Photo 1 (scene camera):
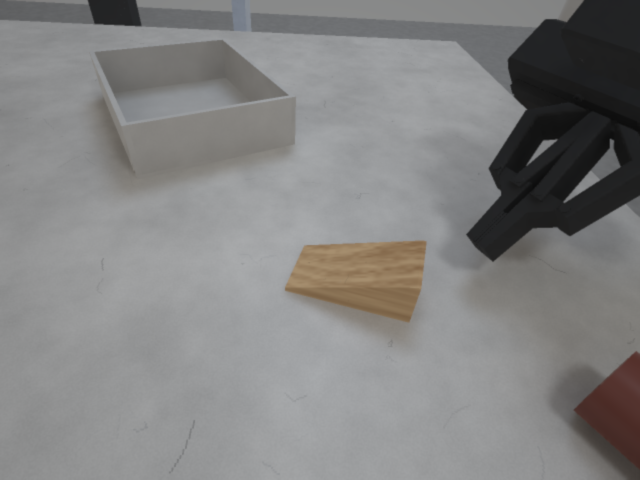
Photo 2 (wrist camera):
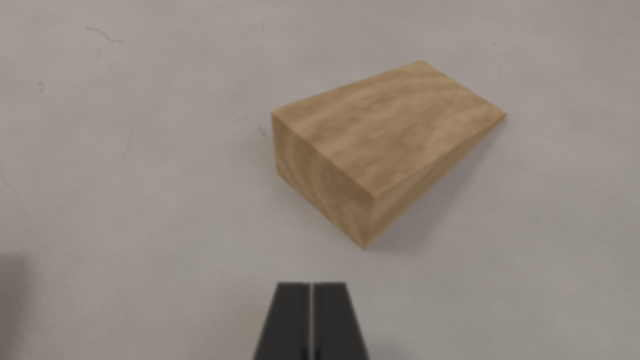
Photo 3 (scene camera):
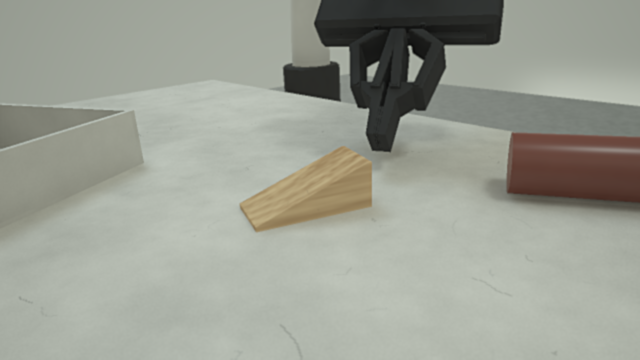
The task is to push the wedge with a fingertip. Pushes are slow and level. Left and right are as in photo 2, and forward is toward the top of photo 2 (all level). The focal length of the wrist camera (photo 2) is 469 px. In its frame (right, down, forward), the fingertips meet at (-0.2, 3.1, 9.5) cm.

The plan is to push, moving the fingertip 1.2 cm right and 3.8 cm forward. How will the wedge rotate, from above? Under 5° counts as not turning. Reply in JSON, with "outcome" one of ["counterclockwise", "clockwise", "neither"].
{"outcome": "neither"}

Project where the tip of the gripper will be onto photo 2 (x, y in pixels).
(362, 181)
